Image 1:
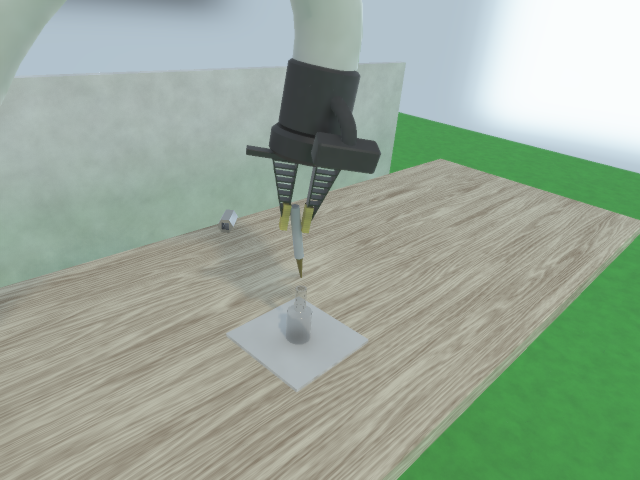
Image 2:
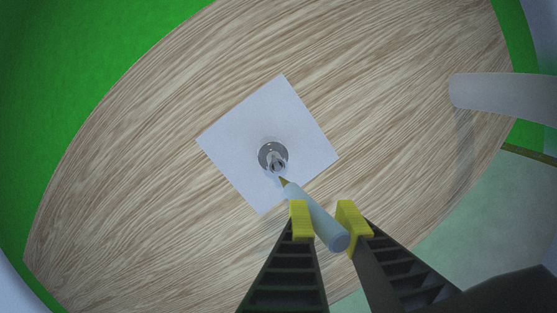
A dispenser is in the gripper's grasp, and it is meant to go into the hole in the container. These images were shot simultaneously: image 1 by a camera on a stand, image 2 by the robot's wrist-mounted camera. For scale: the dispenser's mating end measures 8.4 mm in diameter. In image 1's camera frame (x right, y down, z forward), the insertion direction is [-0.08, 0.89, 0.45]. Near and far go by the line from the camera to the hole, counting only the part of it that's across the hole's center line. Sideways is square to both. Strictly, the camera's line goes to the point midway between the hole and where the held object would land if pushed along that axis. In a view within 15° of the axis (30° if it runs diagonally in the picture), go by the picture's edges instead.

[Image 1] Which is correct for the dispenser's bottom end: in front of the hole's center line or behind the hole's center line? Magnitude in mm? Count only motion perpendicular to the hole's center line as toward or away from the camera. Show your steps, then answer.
Image 1: tip at [301, 277], hole at [301, 288]
Image 2: tip at [279, 176], hole at [277, 166]
Let g be the gap along the axis, d the offset away from image 1's camera, and s the offset to the right in image 1
s ≈ -1.2 mm
In image 1 it looks 12.5 mm out along the axis: 0.84 g + 0.55 d = 12.5
In image 2 it looks 8.2 mm out along the axis: 0.31 g + 0.8 d - 0.51 s = 8.2
Solving: g = 11.6 mm, d = 5.0 mm
Answer: 5.0 mm behind
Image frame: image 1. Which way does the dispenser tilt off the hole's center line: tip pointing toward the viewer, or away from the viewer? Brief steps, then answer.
If it were straight, the dispenser would be seen about 58° from end-on
It's seen about 55° from end-on
Its rear end leans 58 - 55 = 3° toward the viewer, so its tip points away from the viewer
Answer: away
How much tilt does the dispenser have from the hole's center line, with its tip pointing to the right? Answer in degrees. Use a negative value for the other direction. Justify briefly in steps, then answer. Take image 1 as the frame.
Tip at [301, 277]
50 mm back along its center line: [297, 240]
If it were straight, that would be at [303, 239]
The difference has a component of 6.0 px to the left
At about 0.9 px/mm, that's 6.0 / 0.9 = 6.7 mm
Its rear end leans asin(6.7 / 50) = 8° that way, so its tip points to the right
Answer: 8
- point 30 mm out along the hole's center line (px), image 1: [302, 266]
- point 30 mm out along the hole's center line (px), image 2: [282, 178]
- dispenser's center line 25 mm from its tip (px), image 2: [289, 187]
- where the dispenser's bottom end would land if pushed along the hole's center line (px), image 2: [277, 172]
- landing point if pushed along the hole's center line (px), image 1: [300, 286]
